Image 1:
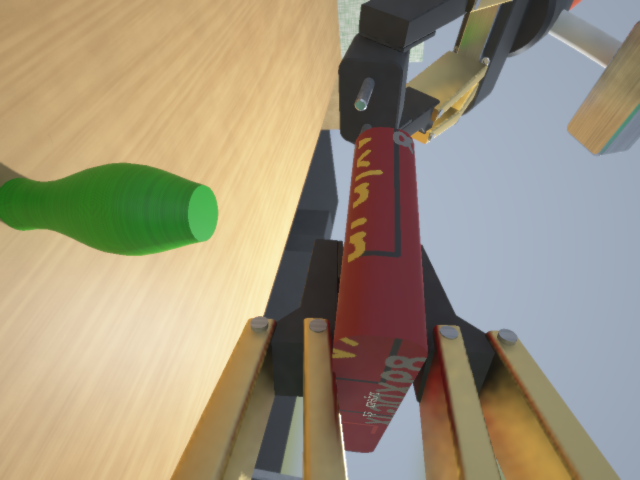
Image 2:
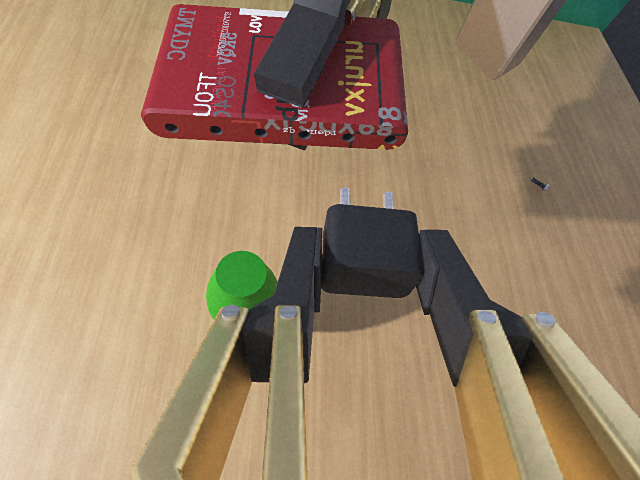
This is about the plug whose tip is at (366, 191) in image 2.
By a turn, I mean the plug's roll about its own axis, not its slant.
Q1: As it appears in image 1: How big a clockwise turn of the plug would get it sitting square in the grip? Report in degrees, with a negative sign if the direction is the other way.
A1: 7
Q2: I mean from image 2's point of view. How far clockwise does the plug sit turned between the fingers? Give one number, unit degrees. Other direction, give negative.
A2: 7
